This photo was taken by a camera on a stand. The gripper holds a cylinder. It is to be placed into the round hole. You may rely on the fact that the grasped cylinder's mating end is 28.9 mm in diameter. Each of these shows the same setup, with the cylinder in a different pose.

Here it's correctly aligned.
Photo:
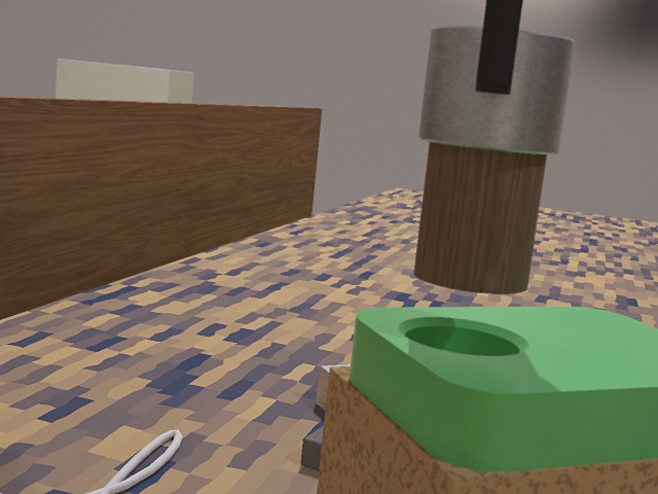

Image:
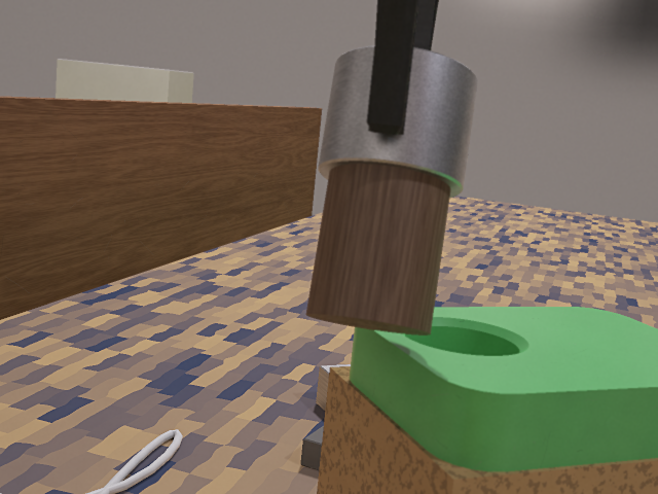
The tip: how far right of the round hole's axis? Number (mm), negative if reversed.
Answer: -23

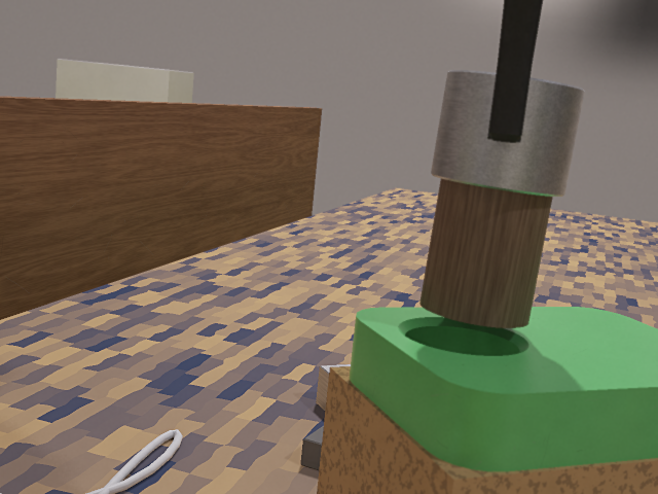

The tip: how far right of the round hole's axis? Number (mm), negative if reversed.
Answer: 2
